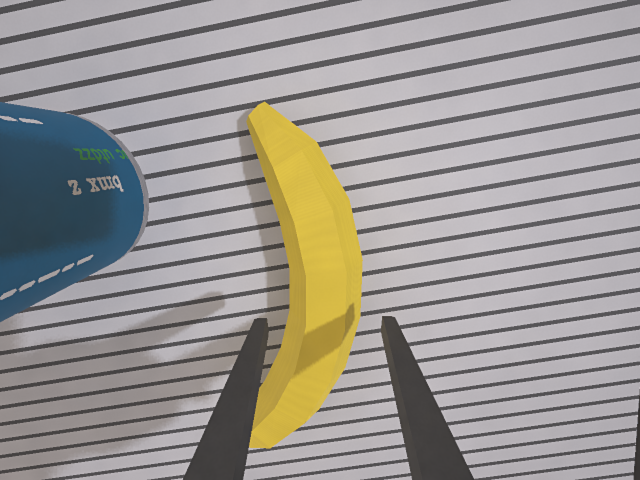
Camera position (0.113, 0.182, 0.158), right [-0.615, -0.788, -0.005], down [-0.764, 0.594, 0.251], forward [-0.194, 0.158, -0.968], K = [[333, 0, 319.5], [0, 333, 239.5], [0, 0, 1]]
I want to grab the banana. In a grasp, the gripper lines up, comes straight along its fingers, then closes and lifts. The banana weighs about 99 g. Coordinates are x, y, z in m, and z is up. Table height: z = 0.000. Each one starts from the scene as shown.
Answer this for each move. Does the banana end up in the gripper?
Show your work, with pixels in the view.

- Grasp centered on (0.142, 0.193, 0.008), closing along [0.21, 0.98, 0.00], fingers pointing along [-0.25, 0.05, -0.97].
Open fingertips: (214, 139) and (307, 90)
Their height above the table: 0.008 m
Way in: clear.
The fingers overlap it by 0.005 m from their tips.
They meet a corner or a slope.
That's too steep for friction to hold.
Answer: No

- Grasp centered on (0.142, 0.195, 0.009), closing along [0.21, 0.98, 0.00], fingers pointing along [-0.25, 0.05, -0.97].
Open fingertips: (209, 142) and (303, 92)
Their height above the table: 0.009 m
Way in: clear.
The fingers overlap it by 0.003 m from their tips.
They meet a corner or a slope.
That's too steep for friction to hold.
Answer: No

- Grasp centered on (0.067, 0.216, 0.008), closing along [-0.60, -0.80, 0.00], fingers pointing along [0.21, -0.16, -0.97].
Open fingertips: (276, 278) and (371, 276)
Their height above the table: 0.008 m
Way in: clear.
The fingers overlap it by 0.023 m from their tips.
Width at the pads: 0.033 m
Once gripped, the pads press on it head-on.
Weight: about 99 g
Center of mass: (304, 309)
The pads can hold that.
Answer: Yes
